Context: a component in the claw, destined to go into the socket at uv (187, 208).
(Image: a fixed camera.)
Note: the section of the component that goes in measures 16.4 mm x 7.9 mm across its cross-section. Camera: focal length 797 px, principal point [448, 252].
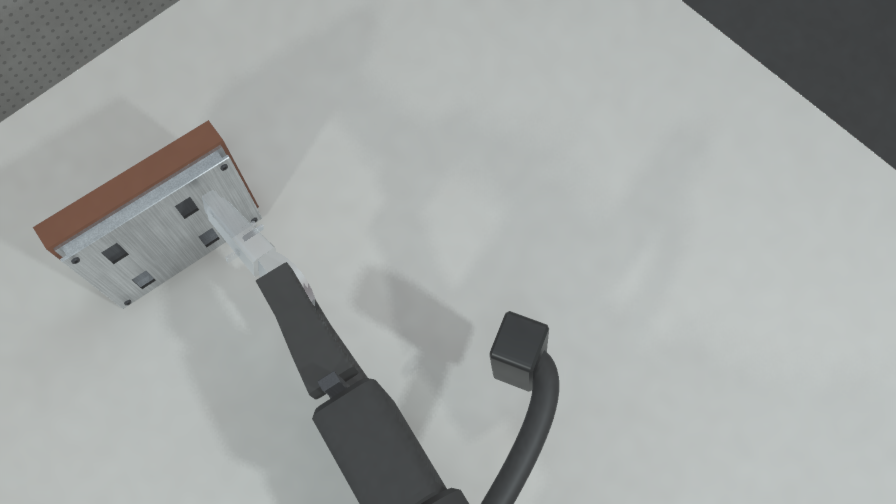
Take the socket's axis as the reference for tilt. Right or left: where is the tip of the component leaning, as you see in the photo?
left

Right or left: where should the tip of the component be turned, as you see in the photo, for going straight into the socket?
right

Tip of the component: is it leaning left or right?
Left.

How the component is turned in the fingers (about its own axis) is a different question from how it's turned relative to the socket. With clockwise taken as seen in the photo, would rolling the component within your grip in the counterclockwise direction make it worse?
No

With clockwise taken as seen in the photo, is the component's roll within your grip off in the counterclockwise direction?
No

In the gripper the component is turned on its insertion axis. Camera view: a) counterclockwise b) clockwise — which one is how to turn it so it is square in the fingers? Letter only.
a

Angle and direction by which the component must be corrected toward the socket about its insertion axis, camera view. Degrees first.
13° counterclockwise

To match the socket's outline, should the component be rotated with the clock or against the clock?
against

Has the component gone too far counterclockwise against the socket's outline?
No

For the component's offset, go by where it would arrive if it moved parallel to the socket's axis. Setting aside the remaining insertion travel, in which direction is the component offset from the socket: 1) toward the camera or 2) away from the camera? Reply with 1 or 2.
1

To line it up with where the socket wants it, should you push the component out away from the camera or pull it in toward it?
Push out

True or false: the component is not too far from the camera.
True

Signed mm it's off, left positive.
-12.4 mm
